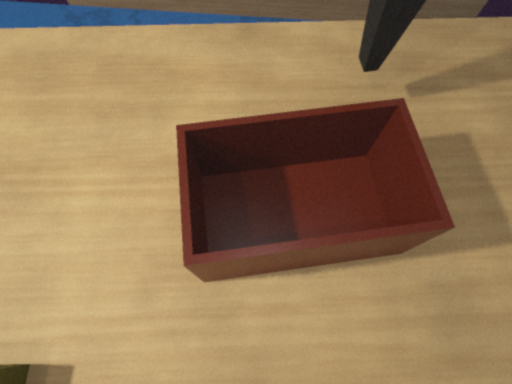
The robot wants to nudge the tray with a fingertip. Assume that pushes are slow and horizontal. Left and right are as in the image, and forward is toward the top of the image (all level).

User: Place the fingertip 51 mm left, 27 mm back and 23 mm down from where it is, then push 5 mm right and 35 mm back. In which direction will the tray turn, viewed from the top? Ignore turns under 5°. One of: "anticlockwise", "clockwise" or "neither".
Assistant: neither
